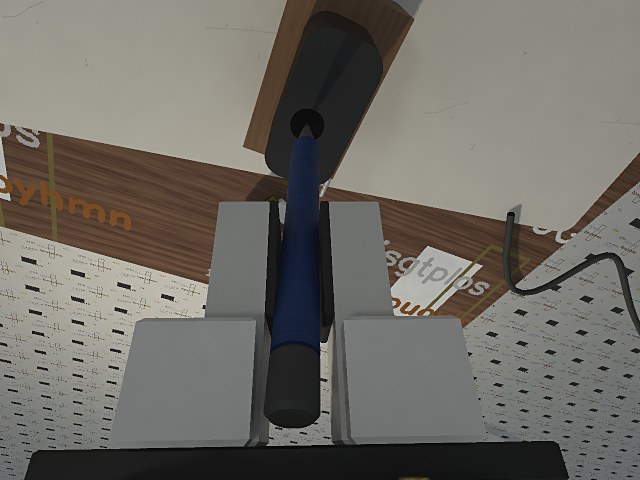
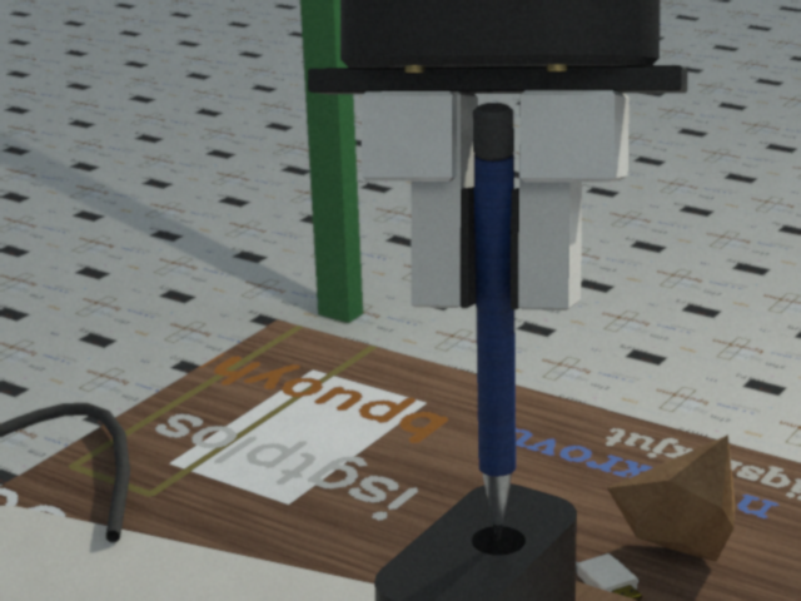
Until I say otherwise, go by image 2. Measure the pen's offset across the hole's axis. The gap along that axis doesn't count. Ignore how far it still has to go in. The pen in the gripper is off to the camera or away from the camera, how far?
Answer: To the camera, 1 mm.
